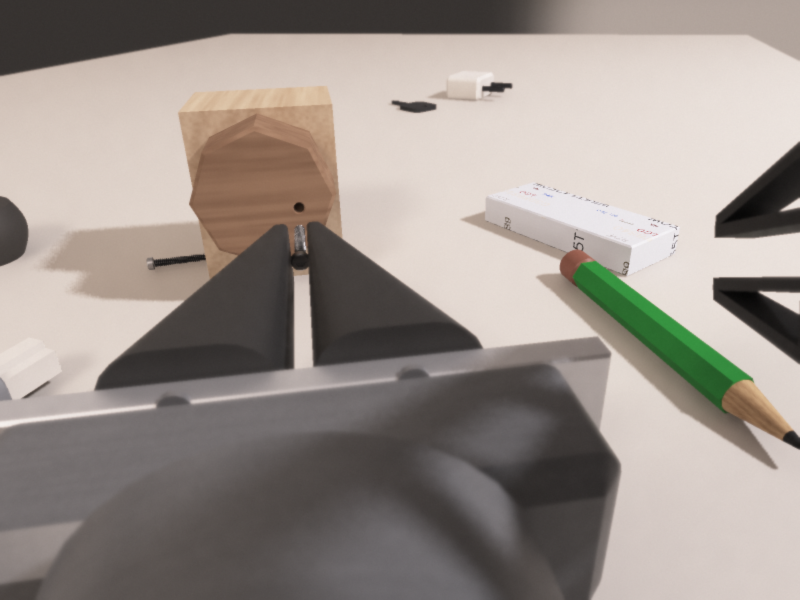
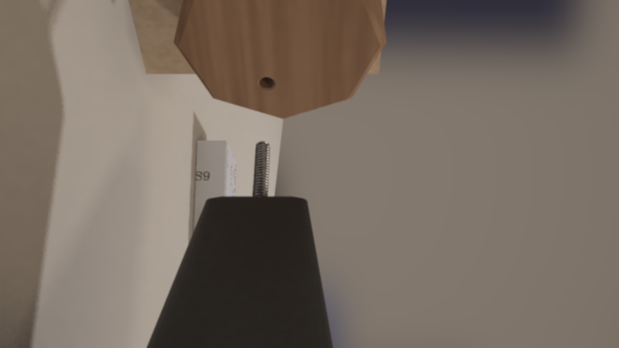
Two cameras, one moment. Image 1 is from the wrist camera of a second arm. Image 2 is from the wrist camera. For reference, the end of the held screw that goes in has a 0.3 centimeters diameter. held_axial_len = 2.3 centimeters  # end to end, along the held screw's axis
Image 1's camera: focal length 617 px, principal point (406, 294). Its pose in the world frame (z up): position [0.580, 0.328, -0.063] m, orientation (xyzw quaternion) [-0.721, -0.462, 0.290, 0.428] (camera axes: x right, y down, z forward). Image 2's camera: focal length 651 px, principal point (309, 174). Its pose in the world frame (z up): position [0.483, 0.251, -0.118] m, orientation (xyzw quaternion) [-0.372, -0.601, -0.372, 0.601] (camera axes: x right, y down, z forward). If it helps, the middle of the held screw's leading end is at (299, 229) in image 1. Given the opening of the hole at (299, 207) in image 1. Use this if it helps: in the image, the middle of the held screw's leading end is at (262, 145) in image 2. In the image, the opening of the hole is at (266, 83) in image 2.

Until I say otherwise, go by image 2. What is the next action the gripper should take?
It's lined up and straight, so push it straight in.
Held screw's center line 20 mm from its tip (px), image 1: (300, 258)
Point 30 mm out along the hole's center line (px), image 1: (299, 245)
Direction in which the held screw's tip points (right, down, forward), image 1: [-0.16, -0.45, 0.88]
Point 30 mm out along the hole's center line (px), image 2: (259, 189)
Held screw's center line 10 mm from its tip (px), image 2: (260, 184)
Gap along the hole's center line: 18.5 mm
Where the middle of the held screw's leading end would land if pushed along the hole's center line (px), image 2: (266, 84)
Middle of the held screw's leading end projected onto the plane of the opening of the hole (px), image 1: (299, 207)
